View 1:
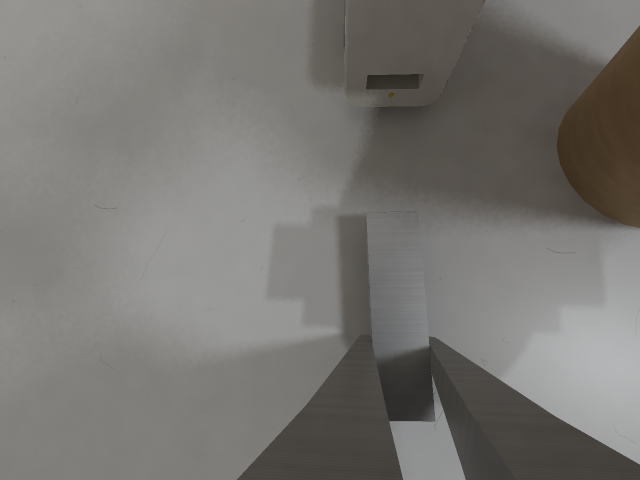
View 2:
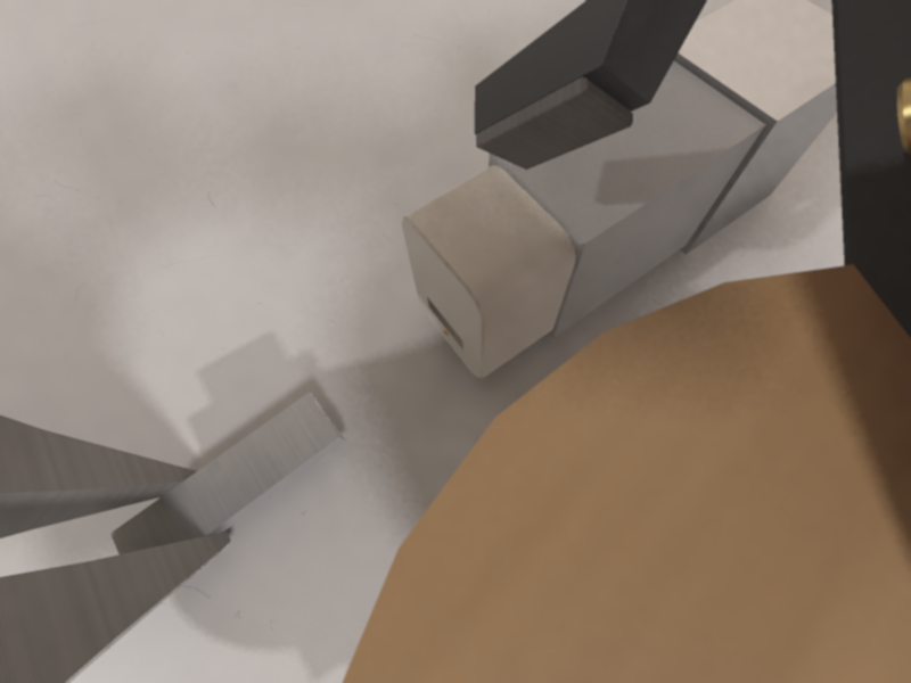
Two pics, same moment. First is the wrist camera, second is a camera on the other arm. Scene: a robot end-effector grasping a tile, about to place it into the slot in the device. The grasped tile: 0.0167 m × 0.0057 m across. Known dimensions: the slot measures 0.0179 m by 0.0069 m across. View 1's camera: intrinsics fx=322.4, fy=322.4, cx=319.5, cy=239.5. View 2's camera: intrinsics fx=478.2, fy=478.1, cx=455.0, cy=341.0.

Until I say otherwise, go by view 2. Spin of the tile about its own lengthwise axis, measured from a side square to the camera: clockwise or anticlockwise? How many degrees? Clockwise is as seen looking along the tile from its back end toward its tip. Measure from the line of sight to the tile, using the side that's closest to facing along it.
23° anticlockwise

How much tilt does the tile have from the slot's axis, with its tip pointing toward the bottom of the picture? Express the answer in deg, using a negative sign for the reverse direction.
-3

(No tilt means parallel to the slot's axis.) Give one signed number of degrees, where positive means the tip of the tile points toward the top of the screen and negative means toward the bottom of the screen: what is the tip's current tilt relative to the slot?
3

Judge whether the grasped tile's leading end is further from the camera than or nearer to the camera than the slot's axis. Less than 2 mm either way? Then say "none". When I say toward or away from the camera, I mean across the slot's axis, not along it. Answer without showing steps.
further

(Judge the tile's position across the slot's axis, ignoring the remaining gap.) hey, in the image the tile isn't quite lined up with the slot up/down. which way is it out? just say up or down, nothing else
down

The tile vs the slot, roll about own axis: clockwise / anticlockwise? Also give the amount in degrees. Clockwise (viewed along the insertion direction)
0°

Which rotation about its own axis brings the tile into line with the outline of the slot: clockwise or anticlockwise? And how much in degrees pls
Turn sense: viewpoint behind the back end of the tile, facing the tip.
0°
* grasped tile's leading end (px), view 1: (390,213)
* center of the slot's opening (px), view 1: (393,82)
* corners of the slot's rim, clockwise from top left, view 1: (367,75), (424,73), (419,88), (365,89)
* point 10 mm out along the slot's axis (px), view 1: (394,108)
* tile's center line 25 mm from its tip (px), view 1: (395,289)
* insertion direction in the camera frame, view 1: [0.03, -0.97, 0.22]
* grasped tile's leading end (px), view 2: (327,415)
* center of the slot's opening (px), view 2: (445,323)
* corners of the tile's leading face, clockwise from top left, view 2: (309,391), (316,397), (345,440), (340,436)
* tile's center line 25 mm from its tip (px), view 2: (252,470)
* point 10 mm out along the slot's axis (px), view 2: (416,341)
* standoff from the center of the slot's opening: 42.1 mm
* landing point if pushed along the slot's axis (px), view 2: (446,337)
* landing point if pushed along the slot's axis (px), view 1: (388,102)
